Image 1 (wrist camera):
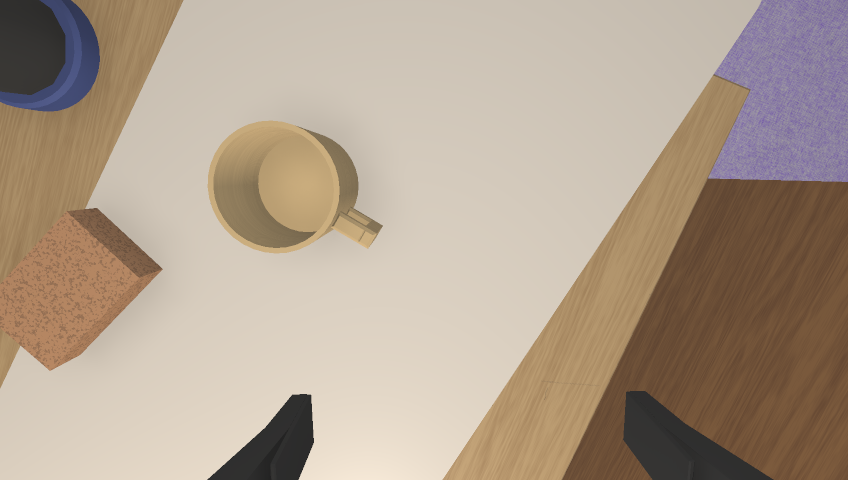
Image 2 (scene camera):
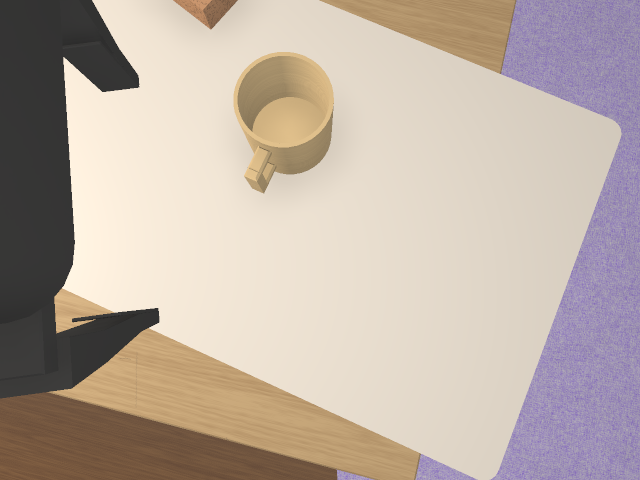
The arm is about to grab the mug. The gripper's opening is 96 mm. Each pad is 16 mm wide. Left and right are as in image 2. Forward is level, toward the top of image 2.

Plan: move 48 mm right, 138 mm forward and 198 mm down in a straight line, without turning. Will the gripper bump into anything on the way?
Yes.
